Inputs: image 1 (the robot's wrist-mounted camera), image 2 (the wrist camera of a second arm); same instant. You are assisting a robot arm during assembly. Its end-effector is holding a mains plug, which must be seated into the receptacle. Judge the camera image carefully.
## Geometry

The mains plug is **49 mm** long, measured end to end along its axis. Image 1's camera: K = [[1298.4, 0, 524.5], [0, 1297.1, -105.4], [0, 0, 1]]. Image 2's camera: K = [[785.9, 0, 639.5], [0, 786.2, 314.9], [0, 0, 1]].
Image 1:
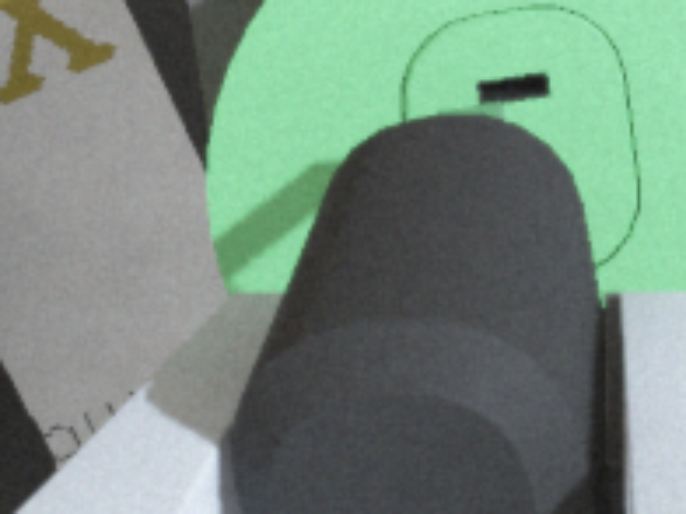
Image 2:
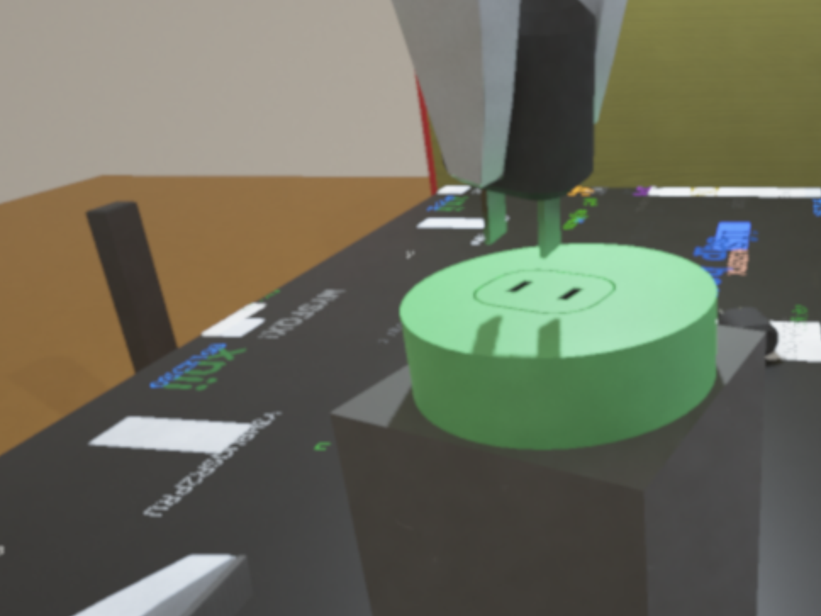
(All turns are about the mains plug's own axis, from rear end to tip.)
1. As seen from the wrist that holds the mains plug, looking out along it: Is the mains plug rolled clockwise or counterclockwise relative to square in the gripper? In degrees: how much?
Counterclockwise, 8°
